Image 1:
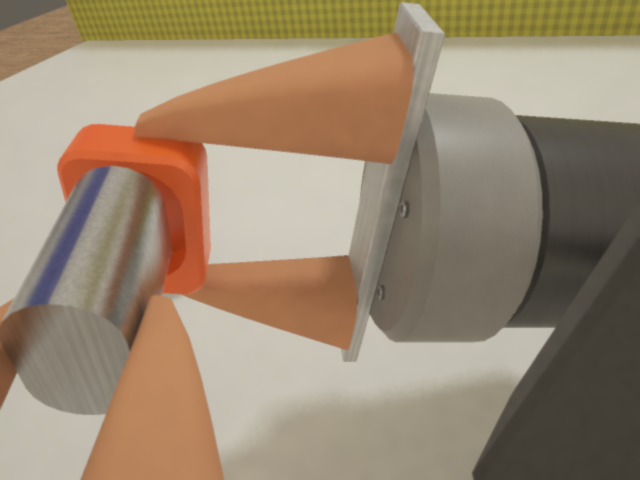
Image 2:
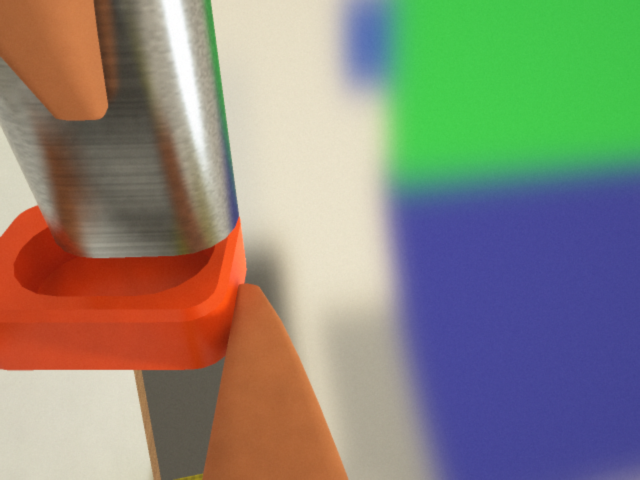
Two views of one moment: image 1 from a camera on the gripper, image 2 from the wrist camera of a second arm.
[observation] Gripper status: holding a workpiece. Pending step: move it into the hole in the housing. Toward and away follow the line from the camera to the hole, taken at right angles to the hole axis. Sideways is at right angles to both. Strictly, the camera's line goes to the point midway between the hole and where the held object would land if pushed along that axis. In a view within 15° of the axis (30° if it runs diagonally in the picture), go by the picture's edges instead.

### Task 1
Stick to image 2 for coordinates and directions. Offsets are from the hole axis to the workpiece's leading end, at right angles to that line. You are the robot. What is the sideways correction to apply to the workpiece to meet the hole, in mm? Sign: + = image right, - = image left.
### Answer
-7.5 mm
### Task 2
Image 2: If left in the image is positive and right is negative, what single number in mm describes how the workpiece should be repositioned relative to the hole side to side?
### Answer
+7.5 mm
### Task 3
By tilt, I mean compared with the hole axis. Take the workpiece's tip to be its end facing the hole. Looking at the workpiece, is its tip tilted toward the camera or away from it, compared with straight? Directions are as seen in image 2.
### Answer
away
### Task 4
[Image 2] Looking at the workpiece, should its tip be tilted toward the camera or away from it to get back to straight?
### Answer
toward
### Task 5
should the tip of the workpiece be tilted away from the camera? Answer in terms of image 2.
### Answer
no
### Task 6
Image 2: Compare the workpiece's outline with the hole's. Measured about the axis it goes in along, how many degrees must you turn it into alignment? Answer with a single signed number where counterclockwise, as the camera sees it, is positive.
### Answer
-3 degrees
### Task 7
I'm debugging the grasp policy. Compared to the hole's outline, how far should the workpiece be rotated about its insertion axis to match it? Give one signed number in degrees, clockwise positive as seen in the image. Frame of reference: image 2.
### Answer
3°
